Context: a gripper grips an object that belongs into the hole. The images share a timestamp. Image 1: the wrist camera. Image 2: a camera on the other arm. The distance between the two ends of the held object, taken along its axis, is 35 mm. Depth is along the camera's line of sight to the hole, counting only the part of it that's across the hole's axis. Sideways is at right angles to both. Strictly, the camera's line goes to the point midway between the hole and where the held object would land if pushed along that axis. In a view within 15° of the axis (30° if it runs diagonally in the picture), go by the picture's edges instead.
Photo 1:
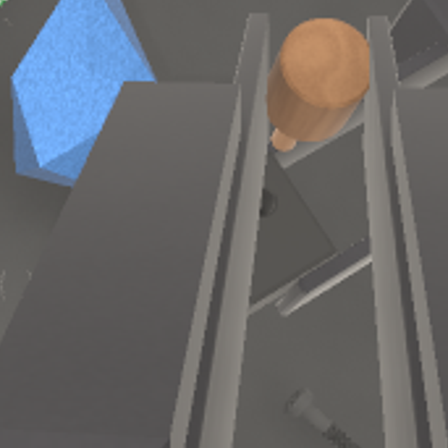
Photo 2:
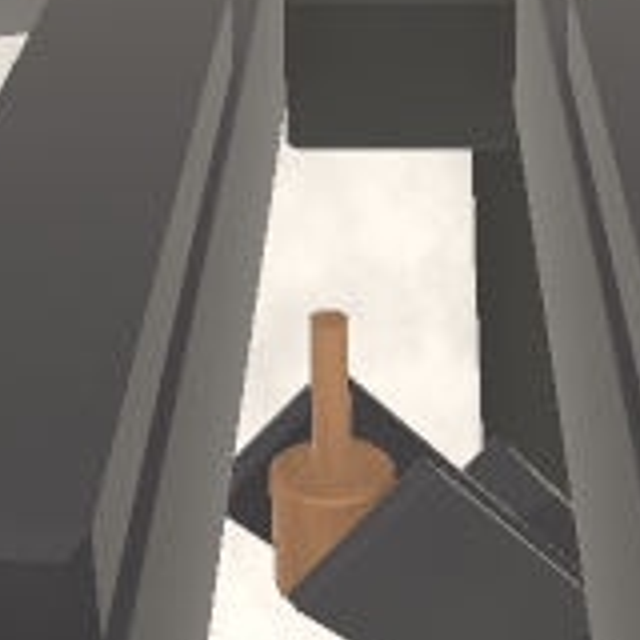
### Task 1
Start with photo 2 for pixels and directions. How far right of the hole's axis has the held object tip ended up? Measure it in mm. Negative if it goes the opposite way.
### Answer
-3.9
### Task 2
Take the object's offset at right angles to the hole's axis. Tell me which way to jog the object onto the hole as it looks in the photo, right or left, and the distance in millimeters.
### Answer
Right, 3.9 millimeters
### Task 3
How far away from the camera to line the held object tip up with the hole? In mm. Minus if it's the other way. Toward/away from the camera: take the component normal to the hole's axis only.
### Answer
2.3
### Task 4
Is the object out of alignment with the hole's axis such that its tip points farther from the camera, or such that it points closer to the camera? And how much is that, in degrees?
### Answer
1° closer
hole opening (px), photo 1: (261, 201)
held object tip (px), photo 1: (283, 139)
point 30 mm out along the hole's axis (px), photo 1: (294, 148)
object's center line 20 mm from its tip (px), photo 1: (307, 98)
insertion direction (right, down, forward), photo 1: [-0.22, 0.36, 0.91]
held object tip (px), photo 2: (328, 318)
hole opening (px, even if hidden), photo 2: (362, 125)
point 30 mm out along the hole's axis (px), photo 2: (364, 376)
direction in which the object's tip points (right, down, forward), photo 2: [0.00, -0.94, -0.34]
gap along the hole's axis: 21.4 mm
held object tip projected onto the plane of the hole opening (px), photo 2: (325, 134)
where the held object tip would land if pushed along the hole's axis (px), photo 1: (260, 177)
